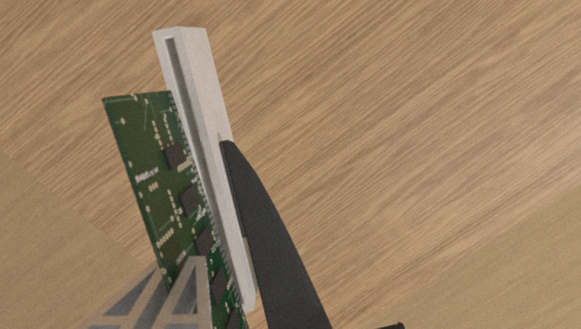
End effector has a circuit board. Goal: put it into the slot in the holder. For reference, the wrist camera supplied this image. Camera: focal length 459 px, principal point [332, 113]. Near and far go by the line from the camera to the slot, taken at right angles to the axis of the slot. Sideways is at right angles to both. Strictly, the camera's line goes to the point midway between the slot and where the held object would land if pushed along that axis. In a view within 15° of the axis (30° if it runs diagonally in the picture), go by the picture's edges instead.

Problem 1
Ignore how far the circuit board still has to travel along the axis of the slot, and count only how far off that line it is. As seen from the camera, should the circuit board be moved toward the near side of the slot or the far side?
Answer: near

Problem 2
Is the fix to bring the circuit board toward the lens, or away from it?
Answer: Toward the lens, 11.2 mm.

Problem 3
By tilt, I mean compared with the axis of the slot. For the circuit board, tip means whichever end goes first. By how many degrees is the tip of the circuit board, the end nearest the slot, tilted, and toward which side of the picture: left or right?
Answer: 4° to the right

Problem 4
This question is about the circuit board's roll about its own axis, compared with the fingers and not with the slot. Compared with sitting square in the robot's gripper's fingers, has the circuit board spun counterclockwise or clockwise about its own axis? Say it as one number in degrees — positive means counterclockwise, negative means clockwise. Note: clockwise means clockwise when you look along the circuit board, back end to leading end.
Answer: +16

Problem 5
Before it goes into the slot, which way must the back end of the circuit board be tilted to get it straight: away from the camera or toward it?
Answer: The back end must be tilted 3° away from the camera.

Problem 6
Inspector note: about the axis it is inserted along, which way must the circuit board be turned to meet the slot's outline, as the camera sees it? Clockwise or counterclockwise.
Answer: clockwise

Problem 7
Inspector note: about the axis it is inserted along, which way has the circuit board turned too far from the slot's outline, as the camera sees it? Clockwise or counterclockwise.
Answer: counterclockwise

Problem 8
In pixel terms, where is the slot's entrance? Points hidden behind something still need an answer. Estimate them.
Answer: [205, 179]

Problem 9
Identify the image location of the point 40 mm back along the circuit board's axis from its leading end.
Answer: [176, 281]

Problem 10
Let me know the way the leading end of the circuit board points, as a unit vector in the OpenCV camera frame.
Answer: [-0.02, -0.09, 1.00]

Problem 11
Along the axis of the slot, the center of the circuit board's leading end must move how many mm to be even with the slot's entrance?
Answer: 7.3 mm

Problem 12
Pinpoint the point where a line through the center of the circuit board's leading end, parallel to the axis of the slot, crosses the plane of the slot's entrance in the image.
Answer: [218, 220]

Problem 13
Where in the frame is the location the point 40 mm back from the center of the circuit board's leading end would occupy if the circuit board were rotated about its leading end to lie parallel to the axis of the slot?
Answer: [183, 293]
